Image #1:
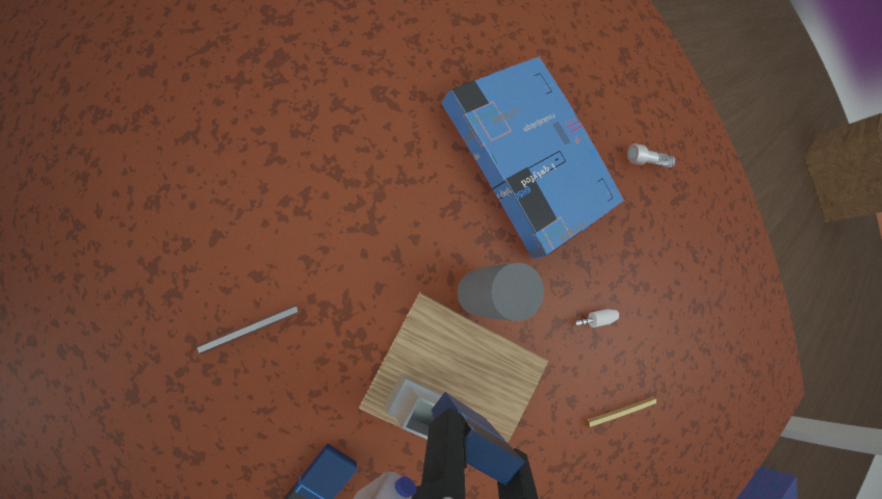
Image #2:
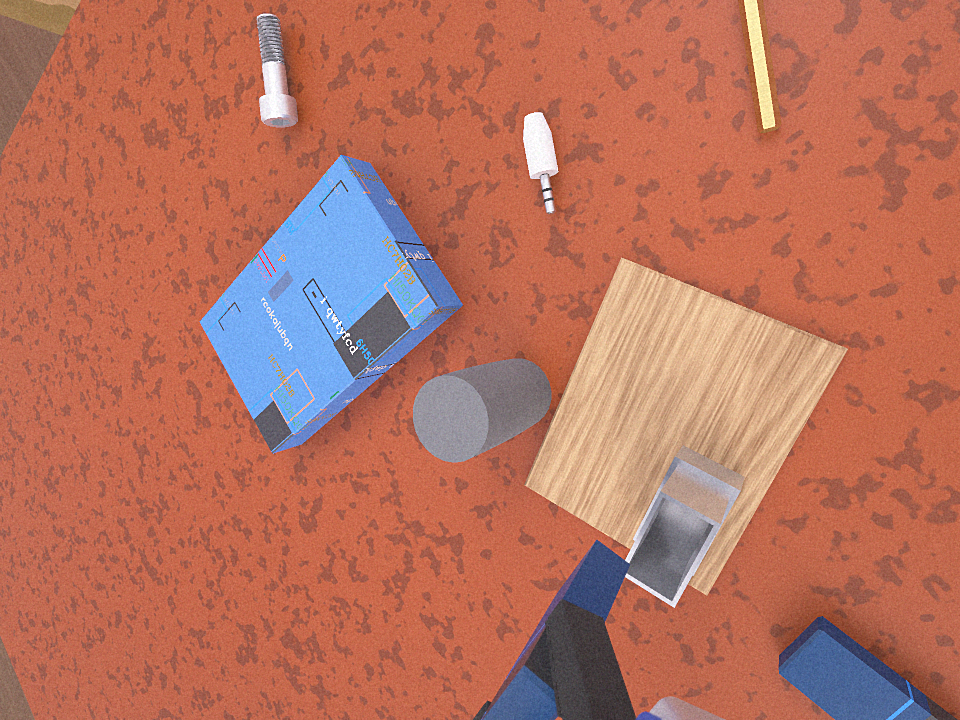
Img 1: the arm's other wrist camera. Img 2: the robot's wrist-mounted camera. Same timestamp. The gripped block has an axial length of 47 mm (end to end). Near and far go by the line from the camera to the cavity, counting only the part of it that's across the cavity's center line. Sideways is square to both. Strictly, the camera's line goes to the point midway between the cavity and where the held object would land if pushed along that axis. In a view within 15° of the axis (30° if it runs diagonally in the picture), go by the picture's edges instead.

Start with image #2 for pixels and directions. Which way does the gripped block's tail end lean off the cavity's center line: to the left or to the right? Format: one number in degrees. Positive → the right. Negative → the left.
4

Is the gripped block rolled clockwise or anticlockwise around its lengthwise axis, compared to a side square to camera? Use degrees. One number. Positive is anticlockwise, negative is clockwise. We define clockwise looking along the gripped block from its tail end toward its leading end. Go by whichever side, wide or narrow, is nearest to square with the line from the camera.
-7

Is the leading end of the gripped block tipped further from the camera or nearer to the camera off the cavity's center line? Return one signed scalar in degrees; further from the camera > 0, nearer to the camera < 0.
-5

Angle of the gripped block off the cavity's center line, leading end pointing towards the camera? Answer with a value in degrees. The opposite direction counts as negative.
5

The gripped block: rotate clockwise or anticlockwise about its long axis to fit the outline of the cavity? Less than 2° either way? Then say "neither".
anticlockwise

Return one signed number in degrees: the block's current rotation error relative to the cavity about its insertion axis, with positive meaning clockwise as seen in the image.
9
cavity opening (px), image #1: [436, 424]
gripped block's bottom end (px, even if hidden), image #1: [458, 413]
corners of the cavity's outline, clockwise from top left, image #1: [419, 400], [467, 420], [453, 446], [405, 427]
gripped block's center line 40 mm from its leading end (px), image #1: [483, 450]
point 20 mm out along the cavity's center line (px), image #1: [449, 438]
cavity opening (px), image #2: [667, 549]
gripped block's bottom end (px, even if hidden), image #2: [592, 578]
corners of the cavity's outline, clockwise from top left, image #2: [662, 497], [713, 525], [672, 601], [624, 571]
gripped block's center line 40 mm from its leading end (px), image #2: [532, 691]
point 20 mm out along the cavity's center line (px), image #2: [651, 581]
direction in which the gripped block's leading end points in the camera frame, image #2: [0.44, -0.22, 0.87]
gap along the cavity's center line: 26.3 mm
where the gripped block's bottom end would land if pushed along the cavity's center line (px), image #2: [620, 538]
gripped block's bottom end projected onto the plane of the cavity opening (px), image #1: [440, 398]

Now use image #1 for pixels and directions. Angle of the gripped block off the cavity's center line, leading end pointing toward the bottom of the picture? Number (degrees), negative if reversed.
-1

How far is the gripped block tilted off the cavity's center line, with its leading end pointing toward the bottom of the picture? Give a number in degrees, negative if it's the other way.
-1
